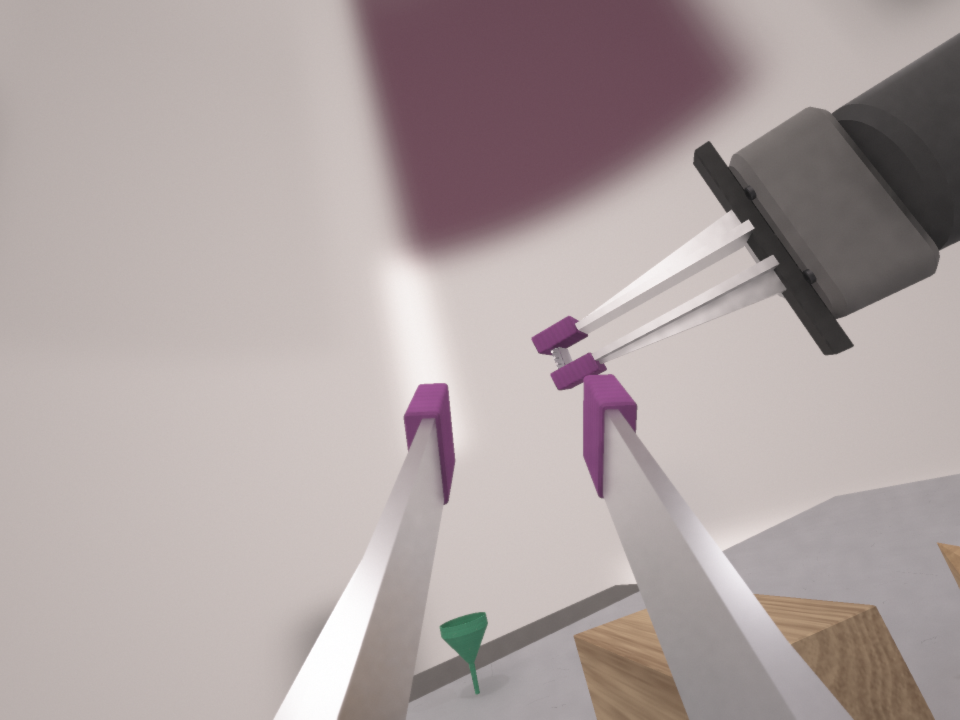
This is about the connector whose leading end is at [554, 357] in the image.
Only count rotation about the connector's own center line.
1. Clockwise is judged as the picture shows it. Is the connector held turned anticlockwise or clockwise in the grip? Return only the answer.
Clockwise
